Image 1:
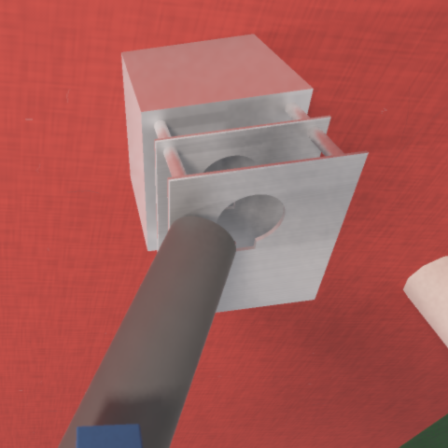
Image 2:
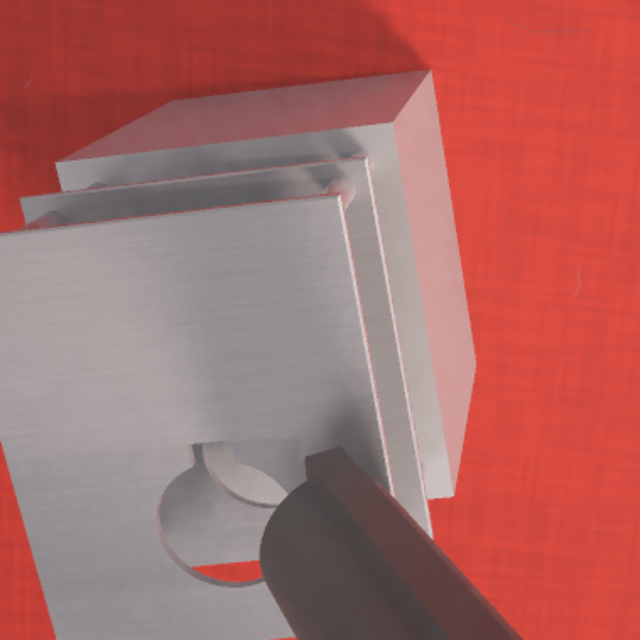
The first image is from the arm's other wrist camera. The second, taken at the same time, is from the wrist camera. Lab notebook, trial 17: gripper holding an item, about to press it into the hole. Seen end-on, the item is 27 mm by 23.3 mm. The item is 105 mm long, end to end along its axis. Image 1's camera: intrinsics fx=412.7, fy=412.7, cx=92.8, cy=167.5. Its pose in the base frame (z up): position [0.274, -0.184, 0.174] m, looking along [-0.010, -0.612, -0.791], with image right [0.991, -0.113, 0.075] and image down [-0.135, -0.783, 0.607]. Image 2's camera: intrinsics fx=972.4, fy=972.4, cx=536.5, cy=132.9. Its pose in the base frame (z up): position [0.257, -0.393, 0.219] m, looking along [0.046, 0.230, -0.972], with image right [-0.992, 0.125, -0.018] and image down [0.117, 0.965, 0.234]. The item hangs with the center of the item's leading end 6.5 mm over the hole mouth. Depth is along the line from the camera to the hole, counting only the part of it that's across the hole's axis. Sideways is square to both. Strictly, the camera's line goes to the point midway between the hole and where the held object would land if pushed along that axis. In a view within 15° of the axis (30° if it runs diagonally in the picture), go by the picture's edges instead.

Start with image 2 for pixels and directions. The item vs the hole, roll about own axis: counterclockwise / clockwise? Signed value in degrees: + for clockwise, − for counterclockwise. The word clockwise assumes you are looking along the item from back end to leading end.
6

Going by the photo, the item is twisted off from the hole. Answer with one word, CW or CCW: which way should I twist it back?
CCW

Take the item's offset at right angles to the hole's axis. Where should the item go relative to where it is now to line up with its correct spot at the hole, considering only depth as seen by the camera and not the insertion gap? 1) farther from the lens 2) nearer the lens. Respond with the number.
1

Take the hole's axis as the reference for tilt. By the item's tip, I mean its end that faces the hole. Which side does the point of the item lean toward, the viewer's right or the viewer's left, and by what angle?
The viewer's left, 27°

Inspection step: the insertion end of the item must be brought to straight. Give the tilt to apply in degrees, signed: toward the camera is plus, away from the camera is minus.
19°

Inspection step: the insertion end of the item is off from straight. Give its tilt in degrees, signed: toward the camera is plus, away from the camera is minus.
-19°

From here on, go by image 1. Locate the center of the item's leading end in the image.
(201,241)

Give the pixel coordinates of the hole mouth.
(250,220)

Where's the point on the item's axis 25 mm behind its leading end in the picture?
(177,299)

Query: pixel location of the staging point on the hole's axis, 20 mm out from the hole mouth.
(273,264)

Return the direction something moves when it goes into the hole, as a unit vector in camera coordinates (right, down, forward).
[-0.07, -0.61, 0.79]

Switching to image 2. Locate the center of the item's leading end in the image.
(329,538)

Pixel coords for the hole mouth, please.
(228,525)

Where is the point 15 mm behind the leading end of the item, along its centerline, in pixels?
(363,584)

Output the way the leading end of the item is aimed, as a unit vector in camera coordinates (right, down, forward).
[-0.52, -0.12, 0.85]

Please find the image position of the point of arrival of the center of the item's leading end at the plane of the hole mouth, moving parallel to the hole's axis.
(338,514)

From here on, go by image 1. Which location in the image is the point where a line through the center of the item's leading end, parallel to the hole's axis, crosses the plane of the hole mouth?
(196,227)
